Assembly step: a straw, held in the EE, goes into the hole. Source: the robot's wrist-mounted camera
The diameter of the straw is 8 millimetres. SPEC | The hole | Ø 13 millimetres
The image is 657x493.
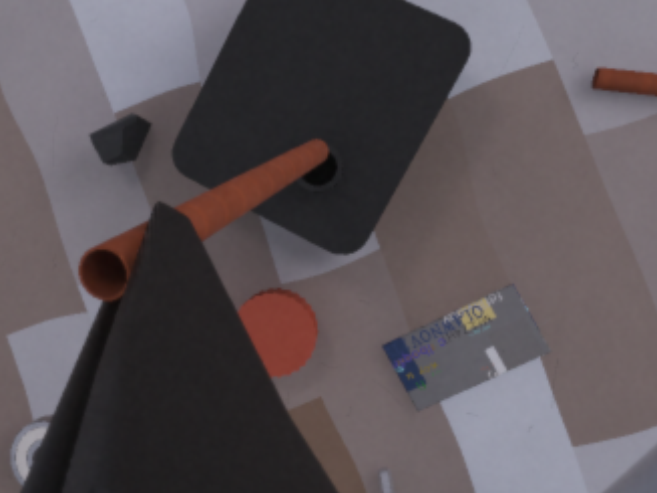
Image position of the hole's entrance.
[317, 166]
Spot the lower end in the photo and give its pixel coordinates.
[316, 151]
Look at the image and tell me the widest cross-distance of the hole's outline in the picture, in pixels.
39
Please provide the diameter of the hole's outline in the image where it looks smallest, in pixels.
38
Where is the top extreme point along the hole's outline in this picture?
[317, 147]
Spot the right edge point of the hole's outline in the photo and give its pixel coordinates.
[337, 166]
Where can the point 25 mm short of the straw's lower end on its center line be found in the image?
[301, 159]
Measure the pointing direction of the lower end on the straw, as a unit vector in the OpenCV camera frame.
[0.38, -0.20, 0.90]
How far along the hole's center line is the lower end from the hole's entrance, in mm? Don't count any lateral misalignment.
Can't tell exactly when looking along the axis: roughly 6 to 35 mm. A side view would settle it.
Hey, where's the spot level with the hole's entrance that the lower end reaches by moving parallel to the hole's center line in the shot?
[317, 153]
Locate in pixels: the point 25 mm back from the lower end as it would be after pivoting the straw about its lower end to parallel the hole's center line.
[312, 145]
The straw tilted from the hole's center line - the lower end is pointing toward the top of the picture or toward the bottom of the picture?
up
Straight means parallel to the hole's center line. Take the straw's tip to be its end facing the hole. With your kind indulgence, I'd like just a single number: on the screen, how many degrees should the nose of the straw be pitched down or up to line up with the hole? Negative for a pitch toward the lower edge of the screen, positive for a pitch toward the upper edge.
-9°
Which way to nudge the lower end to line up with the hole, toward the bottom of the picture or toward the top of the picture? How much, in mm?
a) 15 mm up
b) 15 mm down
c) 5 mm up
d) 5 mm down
d
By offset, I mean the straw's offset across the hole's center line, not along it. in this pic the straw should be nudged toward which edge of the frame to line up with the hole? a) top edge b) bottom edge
b
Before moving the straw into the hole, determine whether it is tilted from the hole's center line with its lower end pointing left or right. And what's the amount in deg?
8 degrees right
